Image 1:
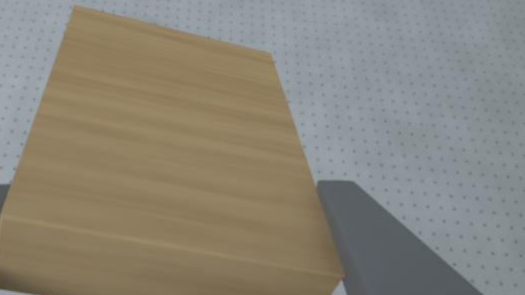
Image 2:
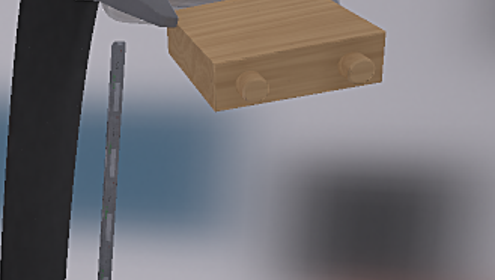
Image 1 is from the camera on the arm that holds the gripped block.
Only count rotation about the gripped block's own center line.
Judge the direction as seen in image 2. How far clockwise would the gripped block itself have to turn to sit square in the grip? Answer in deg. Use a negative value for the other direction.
16
